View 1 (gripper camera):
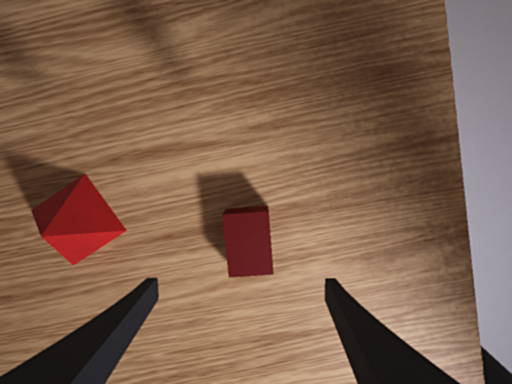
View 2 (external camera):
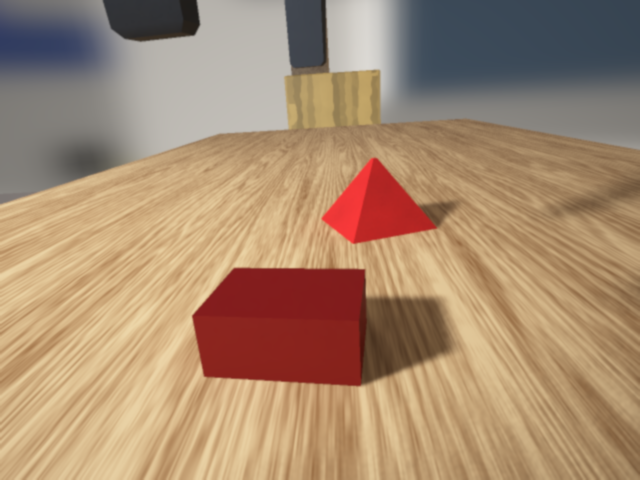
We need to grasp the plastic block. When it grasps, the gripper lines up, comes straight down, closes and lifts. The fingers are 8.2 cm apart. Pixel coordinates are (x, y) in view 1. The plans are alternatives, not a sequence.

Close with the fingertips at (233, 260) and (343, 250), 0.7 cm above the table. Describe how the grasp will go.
A finger hits the plastic block on the way in.

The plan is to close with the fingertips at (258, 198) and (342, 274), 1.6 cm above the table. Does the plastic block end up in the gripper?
No.

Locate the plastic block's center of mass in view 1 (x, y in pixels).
(248, 240)

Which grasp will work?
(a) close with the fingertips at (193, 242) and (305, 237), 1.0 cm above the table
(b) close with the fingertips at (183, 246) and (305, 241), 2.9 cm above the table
(a)

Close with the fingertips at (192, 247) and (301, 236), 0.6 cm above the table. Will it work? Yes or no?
Yes

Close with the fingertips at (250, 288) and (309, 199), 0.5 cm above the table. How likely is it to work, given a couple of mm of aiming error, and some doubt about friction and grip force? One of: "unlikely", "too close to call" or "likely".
unlikely

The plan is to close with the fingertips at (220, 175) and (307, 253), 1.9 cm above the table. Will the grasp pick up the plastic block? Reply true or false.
false

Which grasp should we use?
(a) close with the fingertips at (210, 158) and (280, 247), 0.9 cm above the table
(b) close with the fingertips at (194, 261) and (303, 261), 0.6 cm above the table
(b)

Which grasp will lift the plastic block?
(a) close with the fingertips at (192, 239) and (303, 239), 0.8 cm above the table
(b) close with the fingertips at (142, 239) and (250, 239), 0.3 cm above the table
(a)
